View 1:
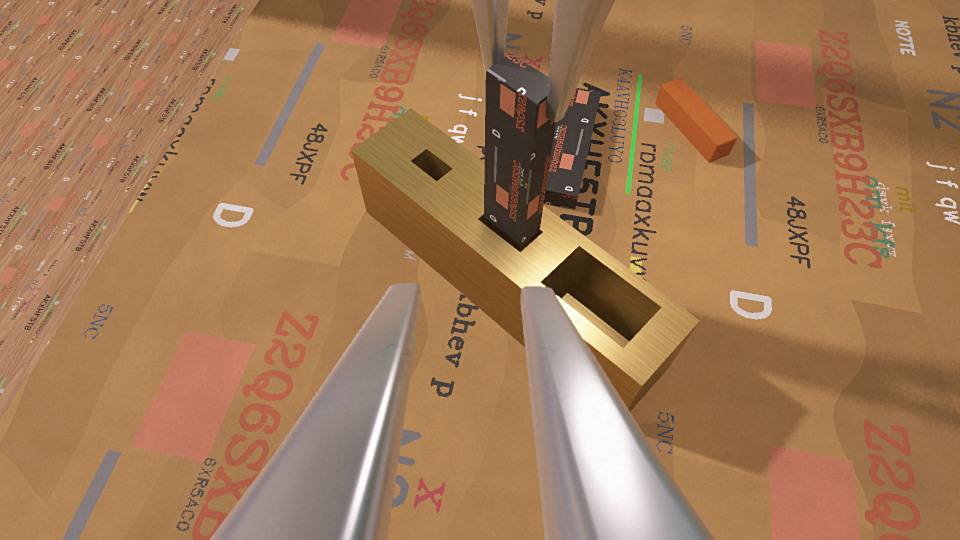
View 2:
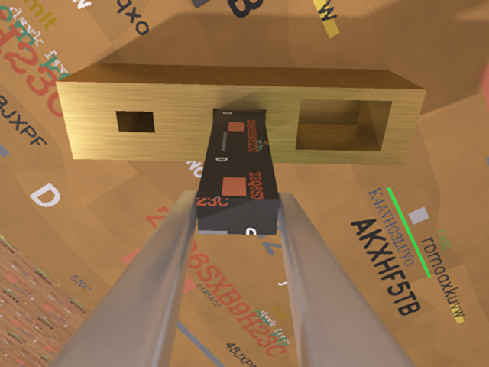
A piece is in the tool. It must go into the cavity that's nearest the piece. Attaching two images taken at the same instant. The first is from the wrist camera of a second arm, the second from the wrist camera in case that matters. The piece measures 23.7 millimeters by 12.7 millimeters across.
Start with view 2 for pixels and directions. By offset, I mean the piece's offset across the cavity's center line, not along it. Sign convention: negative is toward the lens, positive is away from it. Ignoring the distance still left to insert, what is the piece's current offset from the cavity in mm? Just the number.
-1
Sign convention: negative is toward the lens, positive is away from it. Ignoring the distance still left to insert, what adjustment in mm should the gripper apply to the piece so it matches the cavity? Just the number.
1
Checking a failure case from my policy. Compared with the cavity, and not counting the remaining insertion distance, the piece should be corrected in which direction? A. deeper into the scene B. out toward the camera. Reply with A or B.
A
